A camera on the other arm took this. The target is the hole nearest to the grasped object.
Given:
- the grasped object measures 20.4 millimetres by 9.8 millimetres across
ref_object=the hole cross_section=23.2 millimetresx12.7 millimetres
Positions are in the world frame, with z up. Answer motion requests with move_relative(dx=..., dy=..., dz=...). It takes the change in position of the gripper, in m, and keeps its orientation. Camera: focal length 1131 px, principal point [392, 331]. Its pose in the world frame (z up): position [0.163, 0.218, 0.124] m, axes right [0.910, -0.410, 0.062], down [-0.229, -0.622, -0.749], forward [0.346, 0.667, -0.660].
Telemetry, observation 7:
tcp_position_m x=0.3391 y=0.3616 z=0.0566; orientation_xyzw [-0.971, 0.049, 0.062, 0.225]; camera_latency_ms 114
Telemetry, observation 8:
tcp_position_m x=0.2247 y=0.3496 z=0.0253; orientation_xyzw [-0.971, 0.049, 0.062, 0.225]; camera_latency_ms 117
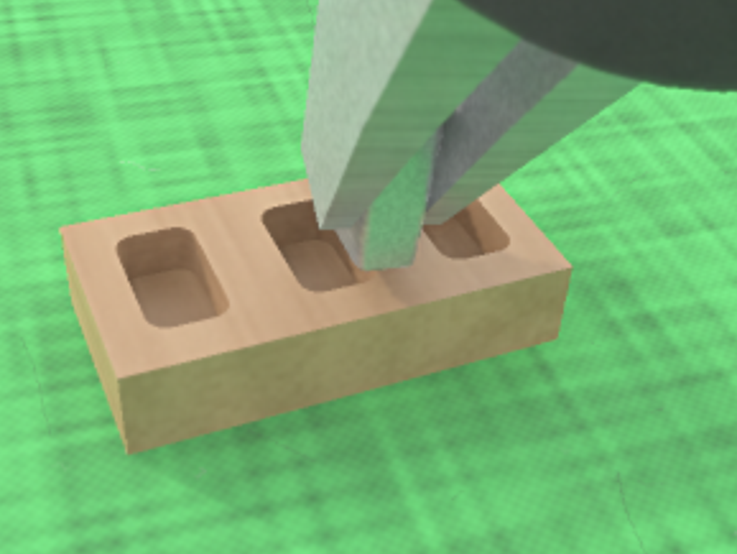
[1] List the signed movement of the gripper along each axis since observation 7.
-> x=-0.1144 y=-0.0120 z=-0.0313

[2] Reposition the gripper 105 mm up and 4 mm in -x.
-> move_relative(dx=-0.0040, dy=0.0000, dz=0.1050)

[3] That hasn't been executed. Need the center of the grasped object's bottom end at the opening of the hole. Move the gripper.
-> move_relative(dx=-0.0068, dy=0.0031, dz=-0.0022)
